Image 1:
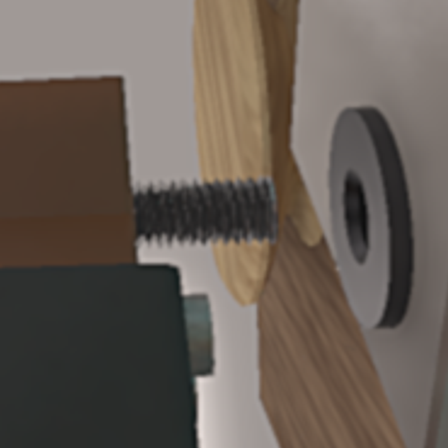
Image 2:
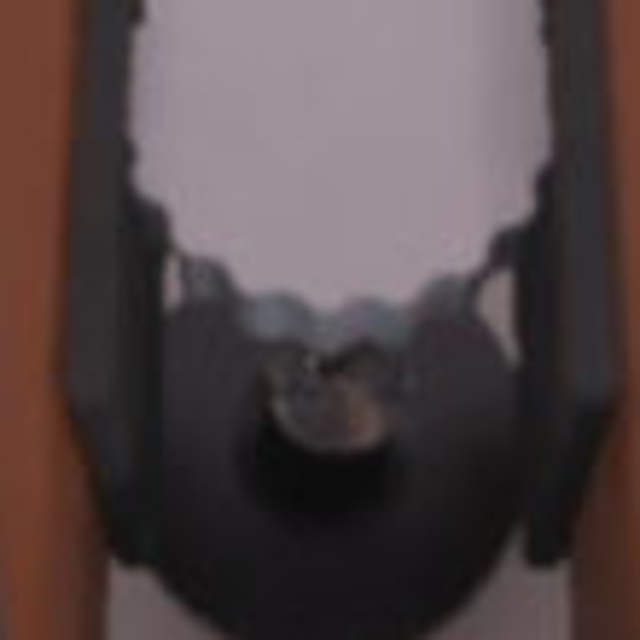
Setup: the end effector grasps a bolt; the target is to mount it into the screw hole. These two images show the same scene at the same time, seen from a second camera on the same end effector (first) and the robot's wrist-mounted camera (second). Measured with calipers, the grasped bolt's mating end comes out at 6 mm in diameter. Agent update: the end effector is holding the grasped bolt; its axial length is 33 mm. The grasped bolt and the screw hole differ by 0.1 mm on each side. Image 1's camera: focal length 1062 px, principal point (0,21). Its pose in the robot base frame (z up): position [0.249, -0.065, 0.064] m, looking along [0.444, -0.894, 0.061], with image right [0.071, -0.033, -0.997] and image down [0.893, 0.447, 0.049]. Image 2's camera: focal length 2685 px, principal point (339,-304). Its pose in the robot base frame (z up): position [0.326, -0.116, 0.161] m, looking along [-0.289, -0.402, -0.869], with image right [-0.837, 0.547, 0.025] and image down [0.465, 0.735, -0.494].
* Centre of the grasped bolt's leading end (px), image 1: (272,209)
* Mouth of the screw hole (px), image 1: (355,215)
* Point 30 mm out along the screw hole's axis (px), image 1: (11,228)
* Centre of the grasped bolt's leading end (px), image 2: (340,385)
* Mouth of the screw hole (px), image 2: (324,441)
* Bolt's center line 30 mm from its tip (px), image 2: (340,130)
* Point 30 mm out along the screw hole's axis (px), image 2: (341,227)
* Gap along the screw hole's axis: 7.1 mm
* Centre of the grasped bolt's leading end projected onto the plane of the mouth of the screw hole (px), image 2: (336,427)
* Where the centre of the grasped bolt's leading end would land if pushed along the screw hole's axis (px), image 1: (355,206)

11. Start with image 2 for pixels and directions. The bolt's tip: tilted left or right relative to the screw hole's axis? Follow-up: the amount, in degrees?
Right, 1°

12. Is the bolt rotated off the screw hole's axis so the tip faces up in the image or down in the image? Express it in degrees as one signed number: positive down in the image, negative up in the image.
+1

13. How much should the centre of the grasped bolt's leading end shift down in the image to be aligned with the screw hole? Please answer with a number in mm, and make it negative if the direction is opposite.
+0.6

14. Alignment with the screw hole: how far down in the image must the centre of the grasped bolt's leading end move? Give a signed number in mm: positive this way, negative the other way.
+0.6

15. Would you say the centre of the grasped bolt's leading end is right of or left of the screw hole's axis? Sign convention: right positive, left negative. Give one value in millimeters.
+0.6

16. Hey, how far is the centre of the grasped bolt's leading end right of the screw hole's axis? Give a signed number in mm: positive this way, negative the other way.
+0.6

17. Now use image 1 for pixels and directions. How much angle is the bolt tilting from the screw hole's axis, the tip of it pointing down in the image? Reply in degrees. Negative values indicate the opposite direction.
0

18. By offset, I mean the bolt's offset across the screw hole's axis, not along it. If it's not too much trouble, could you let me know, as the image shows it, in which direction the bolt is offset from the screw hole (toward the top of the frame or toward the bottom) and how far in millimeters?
Toward the top of the frame, 0.8 mm
